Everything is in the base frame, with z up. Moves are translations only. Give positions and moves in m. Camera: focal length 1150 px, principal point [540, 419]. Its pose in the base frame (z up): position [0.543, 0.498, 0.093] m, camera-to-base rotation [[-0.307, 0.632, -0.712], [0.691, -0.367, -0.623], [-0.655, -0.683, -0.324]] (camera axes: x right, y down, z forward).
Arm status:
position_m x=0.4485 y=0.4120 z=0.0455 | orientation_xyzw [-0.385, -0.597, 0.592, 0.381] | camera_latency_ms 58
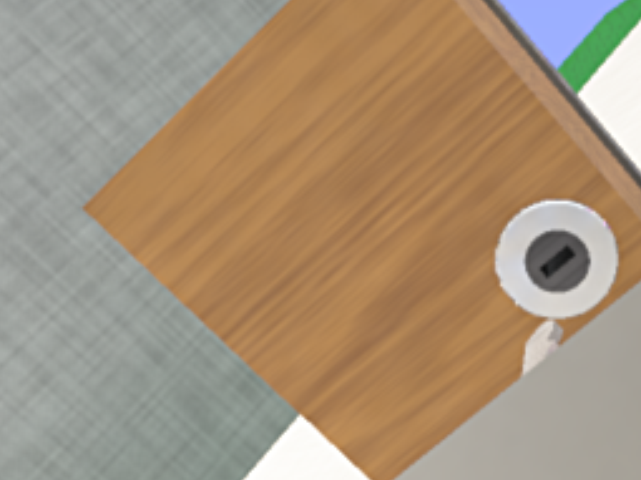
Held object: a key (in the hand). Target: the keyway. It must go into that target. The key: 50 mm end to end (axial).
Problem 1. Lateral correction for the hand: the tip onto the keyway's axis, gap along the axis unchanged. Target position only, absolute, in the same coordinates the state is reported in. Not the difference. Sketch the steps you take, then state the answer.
Now at x=0.4485 y=0.4120 z=0.0455
Move by x=0.0000 y=-0.0001 z=-0.0038
x: 0.4485 + 0.0000 = 0.4485
y: 0.4120 - 0.0001 = 0.4119
z: 0.0455 - 0.0038 = 0.0417
Answer: x=0.4485 y=0.4119 z=0.0417
